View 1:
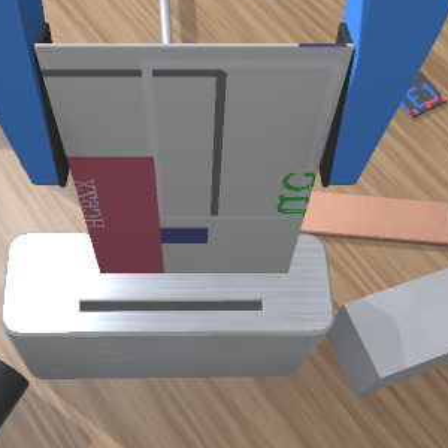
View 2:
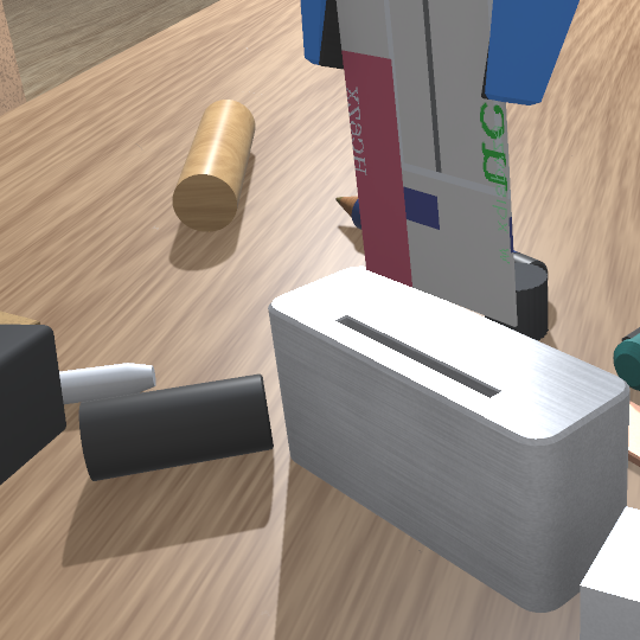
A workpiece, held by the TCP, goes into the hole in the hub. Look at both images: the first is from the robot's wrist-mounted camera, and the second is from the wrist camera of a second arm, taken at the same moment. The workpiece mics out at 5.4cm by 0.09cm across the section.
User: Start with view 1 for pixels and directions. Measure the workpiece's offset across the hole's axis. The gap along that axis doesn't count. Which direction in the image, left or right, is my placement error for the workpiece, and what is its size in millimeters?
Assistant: Right, 5 mm
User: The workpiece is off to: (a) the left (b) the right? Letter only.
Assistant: b
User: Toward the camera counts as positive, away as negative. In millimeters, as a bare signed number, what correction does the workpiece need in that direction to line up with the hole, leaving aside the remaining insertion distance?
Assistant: 5
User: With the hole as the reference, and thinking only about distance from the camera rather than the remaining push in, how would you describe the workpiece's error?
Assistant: Further from the camera than the target
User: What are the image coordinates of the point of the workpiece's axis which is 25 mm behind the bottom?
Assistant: [194, 228]
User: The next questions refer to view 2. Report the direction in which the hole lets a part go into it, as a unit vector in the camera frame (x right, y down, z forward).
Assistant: [0.00, 0.88, 0.47]
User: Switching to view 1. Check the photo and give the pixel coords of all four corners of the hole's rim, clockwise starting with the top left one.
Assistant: [80, 301], [262, 300], [263, 309], [80, 310]
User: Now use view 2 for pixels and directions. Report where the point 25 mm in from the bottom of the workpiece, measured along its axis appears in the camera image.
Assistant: [428, 196]
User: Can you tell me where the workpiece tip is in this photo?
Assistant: [437, 296]
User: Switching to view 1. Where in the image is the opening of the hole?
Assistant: [172, 305]
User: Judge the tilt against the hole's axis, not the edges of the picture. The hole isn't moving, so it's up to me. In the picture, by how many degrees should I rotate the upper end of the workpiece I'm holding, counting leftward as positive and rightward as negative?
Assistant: -4.0°
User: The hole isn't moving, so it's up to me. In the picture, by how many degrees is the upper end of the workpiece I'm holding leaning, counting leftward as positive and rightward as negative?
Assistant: 4.0°
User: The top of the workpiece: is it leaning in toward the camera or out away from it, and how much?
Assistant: Out away from the camera, 1.5 degrees
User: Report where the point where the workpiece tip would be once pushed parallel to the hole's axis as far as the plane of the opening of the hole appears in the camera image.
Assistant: [190, 293]
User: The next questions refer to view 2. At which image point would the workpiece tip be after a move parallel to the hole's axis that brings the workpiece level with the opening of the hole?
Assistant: [441, 355]
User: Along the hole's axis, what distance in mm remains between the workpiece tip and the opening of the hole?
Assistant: 16 mm
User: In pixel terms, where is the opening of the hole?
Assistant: [413, 353]
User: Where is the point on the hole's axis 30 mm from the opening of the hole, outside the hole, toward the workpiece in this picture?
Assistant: [404, 242]
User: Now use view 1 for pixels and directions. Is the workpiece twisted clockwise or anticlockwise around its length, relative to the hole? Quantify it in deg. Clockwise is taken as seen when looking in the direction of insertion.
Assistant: clockwise, 1.8°
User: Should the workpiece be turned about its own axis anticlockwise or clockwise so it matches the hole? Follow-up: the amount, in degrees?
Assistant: anticlockwise, 1.8°
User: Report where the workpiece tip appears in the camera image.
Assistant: [194, 272]
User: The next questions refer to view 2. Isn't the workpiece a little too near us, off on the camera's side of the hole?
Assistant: Yes
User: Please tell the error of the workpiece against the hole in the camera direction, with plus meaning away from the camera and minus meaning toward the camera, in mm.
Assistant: -2 mm
